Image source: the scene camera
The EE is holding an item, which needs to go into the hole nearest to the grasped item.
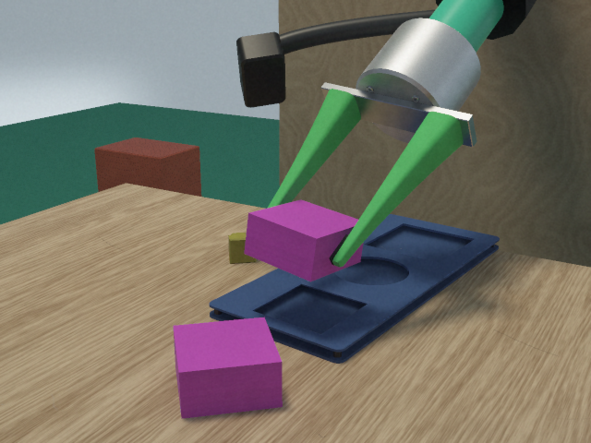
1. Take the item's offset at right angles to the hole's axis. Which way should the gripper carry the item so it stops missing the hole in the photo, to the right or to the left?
It should carry it to the right.
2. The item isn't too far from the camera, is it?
No, it isn't.
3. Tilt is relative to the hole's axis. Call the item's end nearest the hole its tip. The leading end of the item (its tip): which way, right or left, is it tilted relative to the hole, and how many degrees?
Left, 7°
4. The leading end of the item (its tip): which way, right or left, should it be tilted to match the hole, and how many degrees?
Right, 7°
